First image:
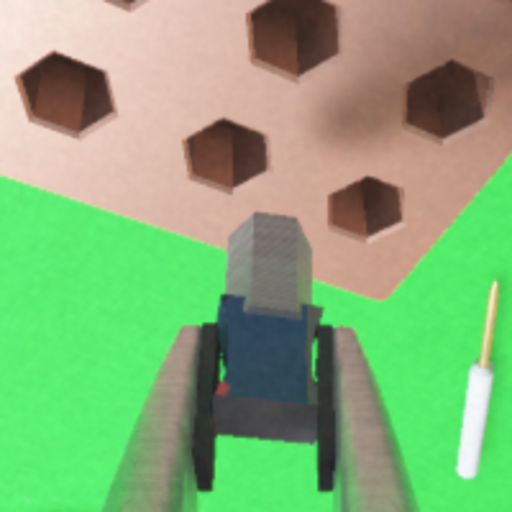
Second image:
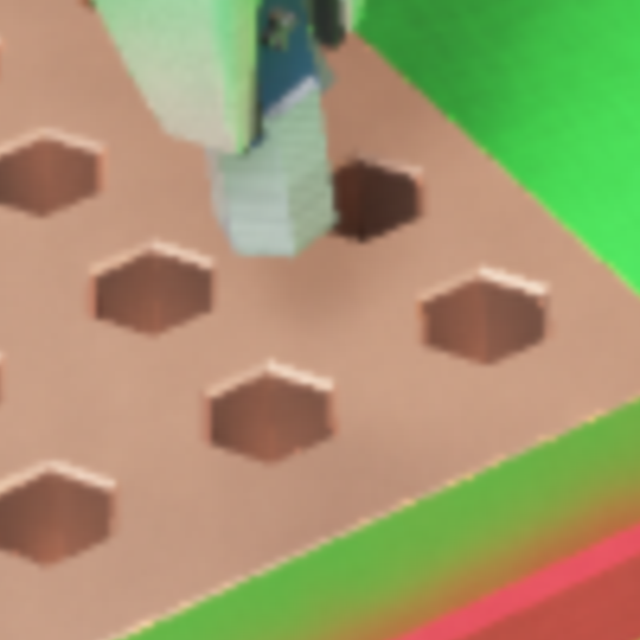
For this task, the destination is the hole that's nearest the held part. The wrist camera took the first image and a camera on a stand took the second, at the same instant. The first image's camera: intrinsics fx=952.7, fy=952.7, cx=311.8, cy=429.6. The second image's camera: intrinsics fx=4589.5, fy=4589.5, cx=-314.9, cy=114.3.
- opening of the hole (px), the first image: (228, 157)

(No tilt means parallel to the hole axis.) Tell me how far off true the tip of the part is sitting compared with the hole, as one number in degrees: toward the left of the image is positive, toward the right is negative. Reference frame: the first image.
-2.1°

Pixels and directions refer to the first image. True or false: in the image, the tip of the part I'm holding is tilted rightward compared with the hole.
True
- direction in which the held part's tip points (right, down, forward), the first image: [-0.01, -0.81, 0.58]
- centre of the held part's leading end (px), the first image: (270, 240)
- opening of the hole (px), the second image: (269, 412)

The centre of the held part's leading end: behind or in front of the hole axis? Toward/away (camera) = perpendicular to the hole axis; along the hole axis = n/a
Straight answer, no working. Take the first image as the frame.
in front

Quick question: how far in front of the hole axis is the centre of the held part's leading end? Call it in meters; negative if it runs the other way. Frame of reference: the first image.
0.0022
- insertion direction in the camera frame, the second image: [0.15, 0.78, 0.61]
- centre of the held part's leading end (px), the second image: (275, 222)
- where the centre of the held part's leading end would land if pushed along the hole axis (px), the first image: (267, 149)
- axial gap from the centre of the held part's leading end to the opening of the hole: 0.0244 m

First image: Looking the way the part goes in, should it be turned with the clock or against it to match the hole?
With it

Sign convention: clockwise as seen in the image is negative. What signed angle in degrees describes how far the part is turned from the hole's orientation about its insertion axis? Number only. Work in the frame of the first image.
17.1
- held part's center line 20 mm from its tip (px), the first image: (268, 325)
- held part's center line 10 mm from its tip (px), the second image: (266, 159)
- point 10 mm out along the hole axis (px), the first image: (227, 193)
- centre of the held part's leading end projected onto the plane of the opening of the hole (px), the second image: (288, 371)

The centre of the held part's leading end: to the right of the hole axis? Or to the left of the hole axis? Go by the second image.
right

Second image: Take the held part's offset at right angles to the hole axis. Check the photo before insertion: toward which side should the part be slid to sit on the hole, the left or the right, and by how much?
The left, 2.8 mm
